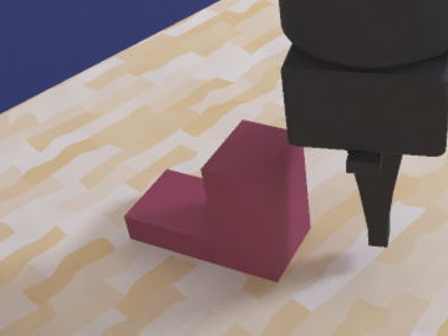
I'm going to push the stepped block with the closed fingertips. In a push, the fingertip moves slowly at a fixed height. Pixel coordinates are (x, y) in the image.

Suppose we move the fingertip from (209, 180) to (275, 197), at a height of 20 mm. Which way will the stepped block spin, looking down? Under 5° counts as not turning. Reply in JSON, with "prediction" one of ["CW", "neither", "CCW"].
{"prediction": "CW"}
